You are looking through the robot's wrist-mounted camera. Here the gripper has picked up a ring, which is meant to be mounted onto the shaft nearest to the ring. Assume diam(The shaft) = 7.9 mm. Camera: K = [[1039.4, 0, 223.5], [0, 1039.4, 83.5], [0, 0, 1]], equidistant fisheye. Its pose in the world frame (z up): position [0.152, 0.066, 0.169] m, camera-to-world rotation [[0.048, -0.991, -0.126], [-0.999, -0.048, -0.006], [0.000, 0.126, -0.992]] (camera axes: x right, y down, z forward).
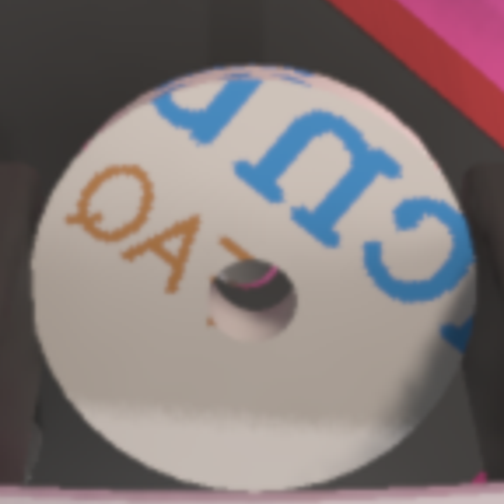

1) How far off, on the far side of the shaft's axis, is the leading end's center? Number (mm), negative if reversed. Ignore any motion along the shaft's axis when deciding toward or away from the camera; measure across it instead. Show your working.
Leading end at (254, 272), shaft at (245, 255)
Gap along the axis ≈ 4.8 mm
Pushed straight on, it lands at (253, 259)
Its miss has a component of 4.4 px farther from the camera
Scale that way ≈ 8.92 px/mm
Offset = 4.4 / 8.92 = 0.5 mm
=> 0.5
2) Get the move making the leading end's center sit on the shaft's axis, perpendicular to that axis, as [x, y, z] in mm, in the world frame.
[0.4, 0.8, 0.0]
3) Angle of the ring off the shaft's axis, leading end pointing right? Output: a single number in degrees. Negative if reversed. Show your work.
Leading end at (254, 272)
10 mm back along its center line: (251, 310)
If it were straight, that would be at (257, 304)
The difference has a component of 6.3 px left
At about 10.73 px/mm, that's 6.3 / 10.73 = 0.6 mm
Its tail end leans asin(0.6 / 10) = 3° that way, so its leading end points right
=> 3
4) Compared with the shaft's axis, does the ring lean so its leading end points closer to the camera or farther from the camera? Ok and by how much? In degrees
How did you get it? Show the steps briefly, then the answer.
If it were straight, the ring would be seen about 18° from end-on
It's seen about 21° from end-on
Its tail end leans 21 - 18 = 3° farther from the camera, so its leading end points closer to the camera
=> closer, 3°
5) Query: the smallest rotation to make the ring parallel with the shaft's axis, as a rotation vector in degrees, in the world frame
[3, 3, 0]
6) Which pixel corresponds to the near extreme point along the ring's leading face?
(236, 66)
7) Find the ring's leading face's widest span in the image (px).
414 px
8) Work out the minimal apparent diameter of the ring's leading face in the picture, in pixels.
385 px
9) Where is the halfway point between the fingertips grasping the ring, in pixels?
(251, 230)
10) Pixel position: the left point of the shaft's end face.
(216, 257)
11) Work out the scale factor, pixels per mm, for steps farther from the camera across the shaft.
8.9
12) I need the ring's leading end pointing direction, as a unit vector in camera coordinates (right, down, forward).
[0.05, -0.18, 0.98]
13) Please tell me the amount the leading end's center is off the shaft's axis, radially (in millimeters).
0.9 mm
